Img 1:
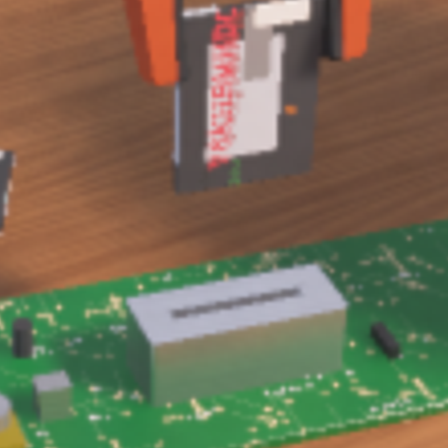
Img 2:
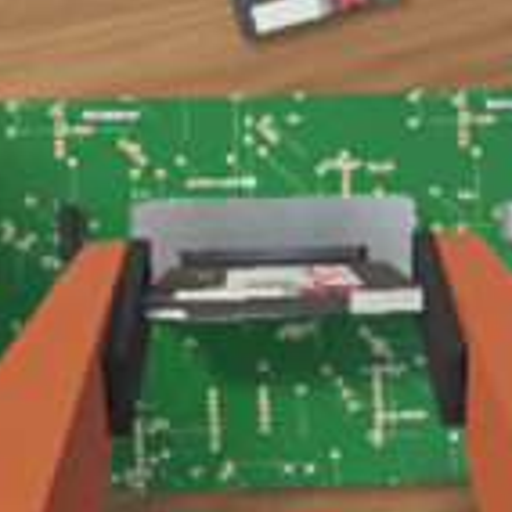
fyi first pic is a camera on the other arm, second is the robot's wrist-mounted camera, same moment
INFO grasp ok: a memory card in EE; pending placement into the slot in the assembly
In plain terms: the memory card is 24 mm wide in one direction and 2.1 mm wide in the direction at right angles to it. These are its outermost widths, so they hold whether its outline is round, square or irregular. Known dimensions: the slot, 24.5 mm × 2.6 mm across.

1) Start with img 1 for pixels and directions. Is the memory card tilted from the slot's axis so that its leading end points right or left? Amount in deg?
0°

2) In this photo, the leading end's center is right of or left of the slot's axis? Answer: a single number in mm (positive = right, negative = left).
-0.1
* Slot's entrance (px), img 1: (236, 303)
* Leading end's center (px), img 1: (242, 181)
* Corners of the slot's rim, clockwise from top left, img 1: (168, 311), (297, 287), (303, 294), (173, 319)
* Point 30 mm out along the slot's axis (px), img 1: (244, 154)
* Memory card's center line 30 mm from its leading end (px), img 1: (251, 15)
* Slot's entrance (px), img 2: (274, 257)
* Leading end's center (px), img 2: (277, 274)
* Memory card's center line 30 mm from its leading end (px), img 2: (284, 302)
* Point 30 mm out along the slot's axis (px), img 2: (277, 278)
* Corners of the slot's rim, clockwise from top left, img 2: (179, 250), (368, 244), (368, 264), (179, 270)
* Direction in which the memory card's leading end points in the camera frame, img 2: [-0.05, 0.13, 0.99]
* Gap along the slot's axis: 24.8 mm
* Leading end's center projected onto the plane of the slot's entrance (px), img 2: (274, 257)
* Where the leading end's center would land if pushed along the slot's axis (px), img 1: (236, 303)

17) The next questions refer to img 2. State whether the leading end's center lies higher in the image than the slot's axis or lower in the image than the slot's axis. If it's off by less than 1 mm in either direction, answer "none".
none
